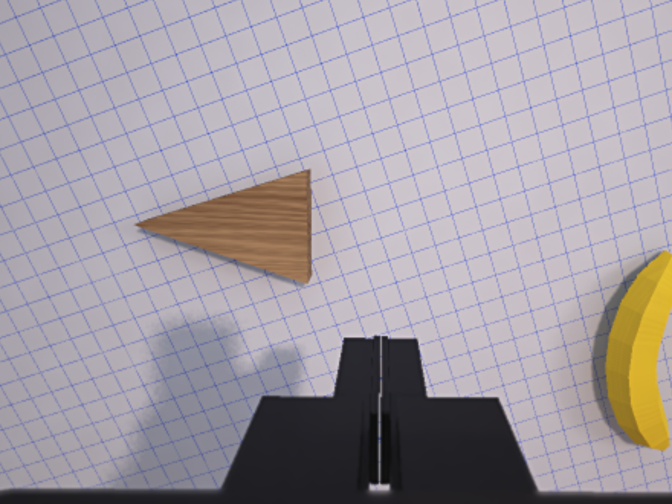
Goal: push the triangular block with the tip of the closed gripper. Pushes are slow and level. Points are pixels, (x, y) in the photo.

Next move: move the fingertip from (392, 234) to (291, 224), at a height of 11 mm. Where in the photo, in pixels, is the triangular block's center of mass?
(253, 224)

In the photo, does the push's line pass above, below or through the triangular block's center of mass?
Through it

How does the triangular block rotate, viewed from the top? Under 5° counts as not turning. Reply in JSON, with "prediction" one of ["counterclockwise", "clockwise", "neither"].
{"prediction": "neither"}
